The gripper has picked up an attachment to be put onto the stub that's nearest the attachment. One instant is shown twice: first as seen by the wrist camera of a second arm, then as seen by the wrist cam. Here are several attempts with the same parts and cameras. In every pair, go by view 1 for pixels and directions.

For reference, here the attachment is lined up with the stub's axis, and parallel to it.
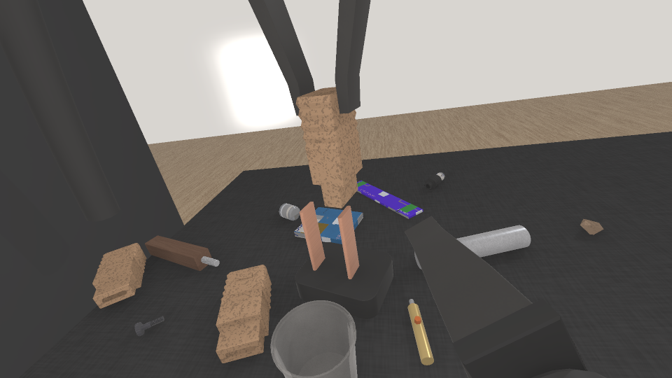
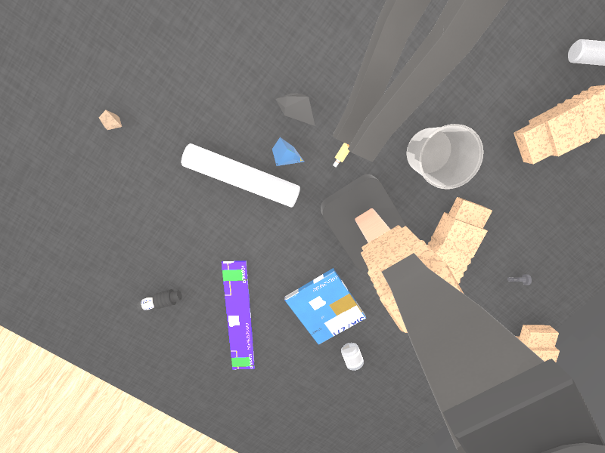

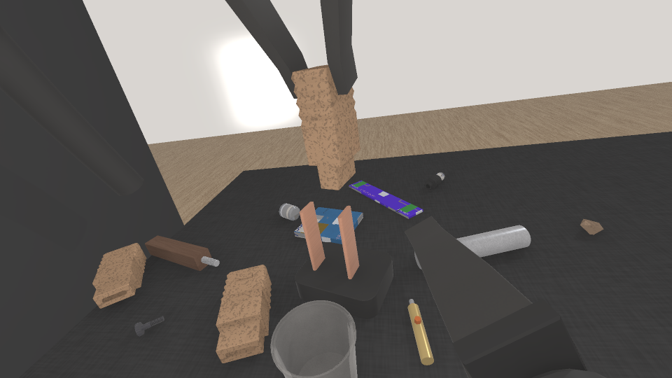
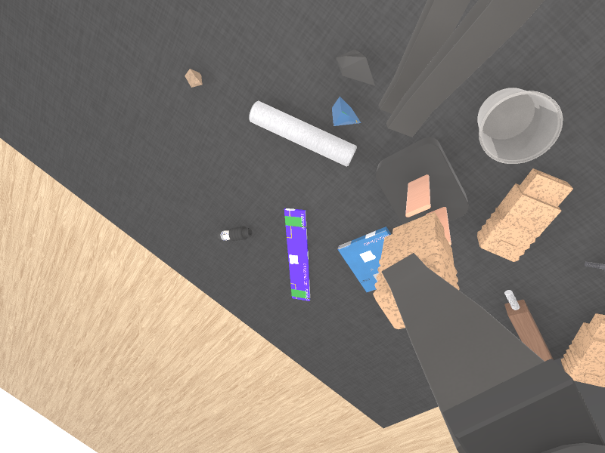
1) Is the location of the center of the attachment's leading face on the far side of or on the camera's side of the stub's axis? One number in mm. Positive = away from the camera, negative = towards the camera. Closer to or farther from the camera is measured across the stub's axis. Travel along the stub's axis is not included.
-0.2
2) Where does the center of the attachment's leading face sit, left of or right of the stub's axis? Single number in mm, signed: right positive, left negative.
-0.1
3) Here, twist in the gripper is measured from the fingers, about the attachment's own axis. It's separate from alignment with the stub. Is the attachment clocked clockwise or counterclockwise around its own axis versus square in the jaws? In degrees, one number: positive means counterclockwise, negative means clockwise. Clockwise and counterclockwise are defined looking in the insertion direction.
0
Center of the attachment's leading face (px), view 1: (339, 180)
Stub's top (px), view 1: (344, 211)
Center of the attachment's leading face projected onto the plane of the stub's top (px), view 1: (344, 211)

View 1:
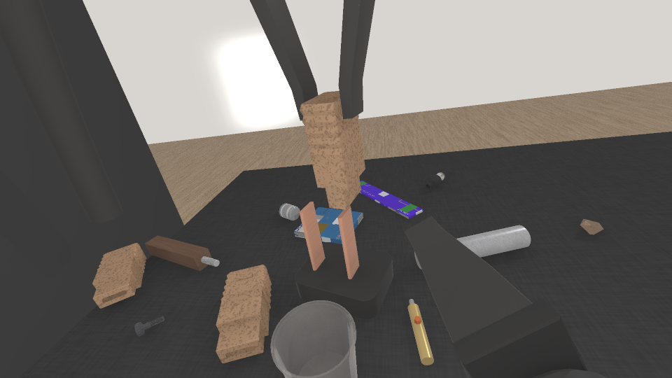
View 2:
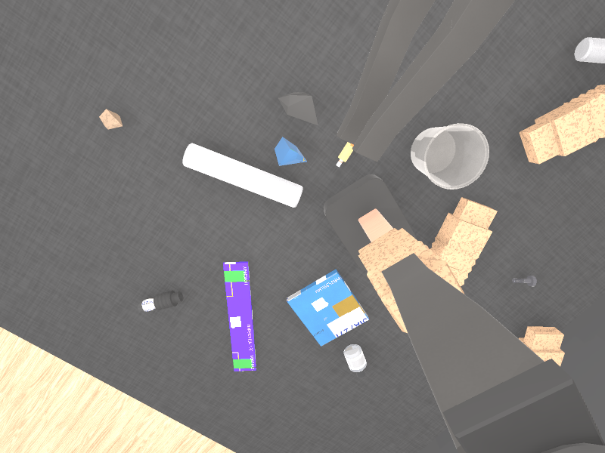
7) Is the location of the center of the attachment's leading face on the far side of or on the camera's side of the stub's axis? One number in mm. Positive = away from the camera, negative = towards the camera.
+5.1
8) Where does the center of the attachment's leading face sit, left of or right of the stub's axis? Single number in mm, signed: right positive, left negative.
+3.0
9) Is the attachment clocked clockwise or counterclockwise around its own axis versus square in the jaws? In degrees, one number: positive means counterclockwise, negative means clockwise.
0
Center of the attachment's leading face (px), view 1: (345, 198)
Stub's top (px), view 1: (344, 211)
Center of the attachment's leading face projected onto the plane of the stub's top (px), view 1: (347, 208)
